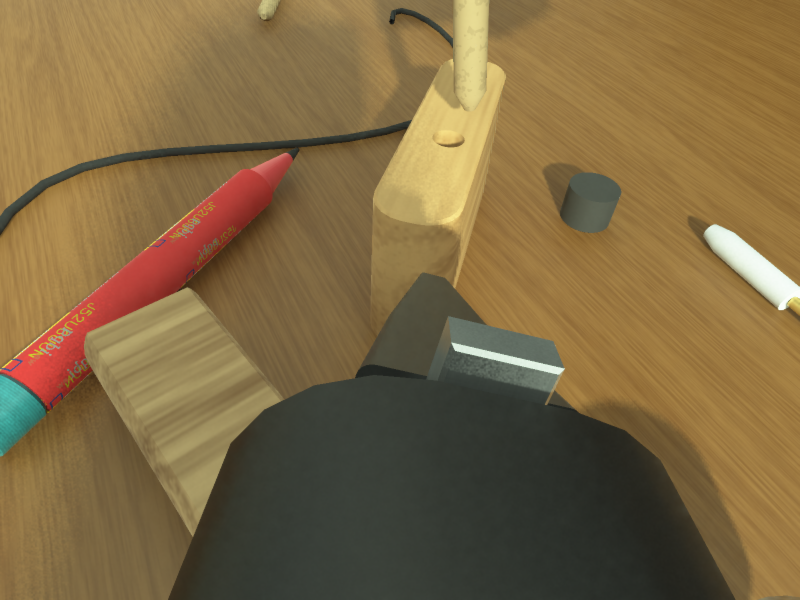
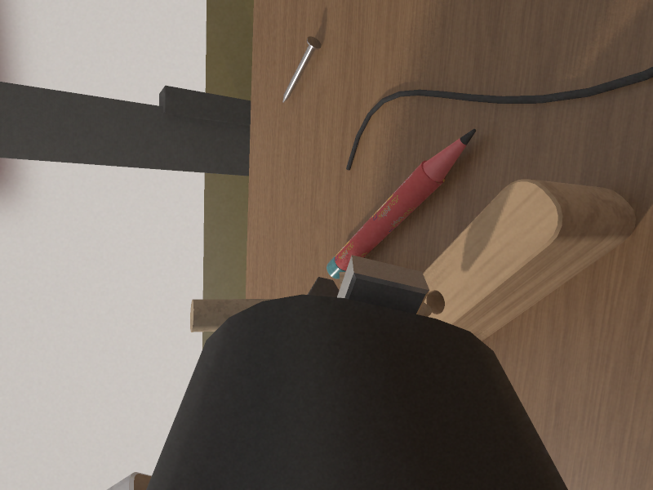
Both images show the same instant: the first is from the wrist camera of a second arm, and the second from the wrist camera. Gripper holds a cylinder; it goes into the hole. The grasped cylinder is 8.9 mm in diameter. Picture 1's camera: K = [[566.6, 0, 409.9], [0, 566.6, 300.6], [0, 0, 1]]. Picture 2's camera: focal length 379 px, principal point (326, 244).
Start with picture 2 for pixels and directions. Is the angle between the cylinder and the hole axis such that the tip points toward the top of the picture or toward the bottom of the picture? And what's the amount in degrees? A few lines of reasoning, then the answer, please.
Tip at (428, 310)
50 mm back along its center line: (299, 313)
If it were straight, that would be at (306, 329)
The difference has a component of 17.0 px toward the top of the picture
At about 3.38 px/mm, that's 17.0 / 3.38 = 5.0 mm
Its back end leans asin(5.0 / 50) = 6° that way, so its tip points toward the bottom of the picture
So: down, 6 deg
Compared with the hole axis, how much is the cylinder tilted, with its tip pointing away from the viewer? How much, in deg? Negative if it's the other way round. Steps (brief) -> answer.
Tip at (428, 310)
50 mm back along its center line: (299, 313)
If it were straight, that would be at (306, 329)
The difference has a component of 6.3 px away from the viewer
At about 1.48 px/mm, that's 6.3 / 1.48 = 4.3 mm
Its back end leans asin(4.3 / 50) = 5° that way, so its tip points toward the viewer
So: -5
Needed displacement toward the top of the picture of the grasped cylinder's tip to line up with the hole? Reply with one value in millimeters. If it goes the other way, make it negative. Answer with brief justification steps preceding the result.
Tip at (428, 310), hole at (435, 302)
Gap along the axis ≈ 8.7 mm
Pushed straight in, it lands at (445, 308)
Its miss has a component of 7.4 px toward the bottom of the picture
Scale that way ≈ 2.69 px/mm
Offset = 7.4 / 2.69 = 2.8 mm
So: 2.8
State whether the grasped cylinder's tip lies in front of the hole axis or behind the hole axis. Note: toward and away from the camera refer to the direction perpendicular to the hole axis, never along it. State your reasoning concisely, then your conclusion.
Picture 2: tip at (428, 310), hole at (435, 302)
Picture 1: tip at (469, 108), hole at (448, 138)
Let g be the gap along the axis, d the offset away from picture 2's camera, and s the offset downward in picture 2
s ≈ 2.7 mm
In picture 2 it looks 2.8 mm out along the axis: 0.7 g + 0.72 d - 0.01 s = 2.8
In picture 1 it looks 8.7 mm out along the axis: 0.87 g - 0.42 d - 0.27 s = 8.7
Solving: g = 8.7 mm, d = -4.5 mm
So: in front
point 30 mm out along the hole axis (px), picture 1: (462, 30)
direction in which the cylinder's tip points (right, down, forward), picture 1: [0.06, 0.69, 0.72]
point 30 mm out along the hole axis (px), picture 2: (373, 310)
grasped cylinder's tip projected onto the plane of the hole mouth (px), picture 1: (465, 136)
